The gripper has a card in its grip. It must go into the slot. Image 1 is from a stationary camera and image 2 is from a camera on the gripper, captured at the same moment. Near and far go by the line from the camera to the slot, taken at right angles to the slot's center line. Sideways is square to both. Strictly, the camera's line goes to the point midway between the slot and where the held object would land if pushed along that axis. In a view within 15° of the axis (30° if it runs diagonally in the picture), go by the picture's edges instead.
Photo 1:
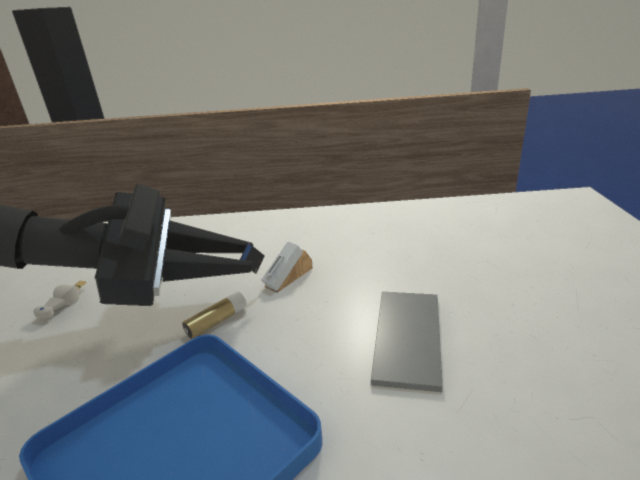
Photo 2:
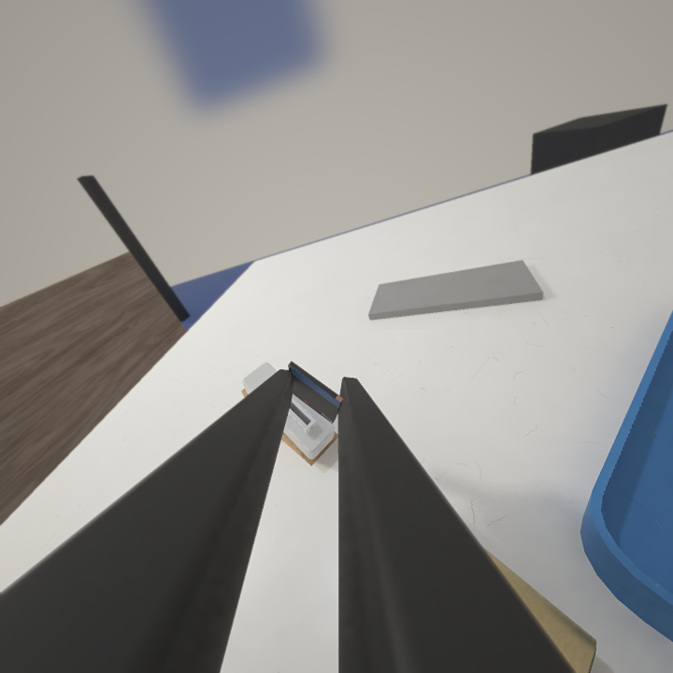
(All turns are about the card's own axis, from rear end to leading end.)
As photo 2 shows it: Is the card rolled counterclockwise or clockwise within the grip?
clockwise
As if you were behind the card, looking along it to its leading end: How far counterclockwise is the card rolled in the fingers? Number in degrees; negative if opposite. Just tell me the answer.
-30.6
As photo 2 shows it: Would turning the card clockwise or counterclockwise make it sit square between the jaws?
counterclockwise
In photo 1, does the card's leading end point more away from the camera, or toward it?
away
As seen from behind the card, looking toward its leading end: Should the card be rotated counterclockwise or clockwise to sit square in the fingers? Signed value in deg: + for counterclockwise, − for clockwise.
30.6
